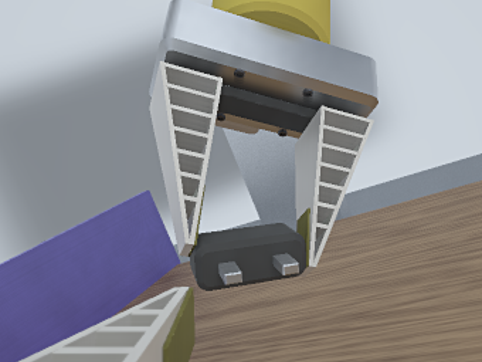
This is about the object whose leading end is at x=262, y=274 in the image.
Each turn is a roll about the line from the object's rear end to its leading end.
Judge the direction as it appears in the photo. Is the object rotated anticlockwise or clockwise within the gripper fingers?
Anticlockwise
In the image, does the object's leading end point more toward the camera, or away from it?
Toward
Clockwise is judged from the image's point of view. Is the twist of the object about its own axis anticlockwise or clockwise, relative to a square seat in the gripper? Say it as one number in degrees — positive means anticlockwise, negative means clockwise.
18
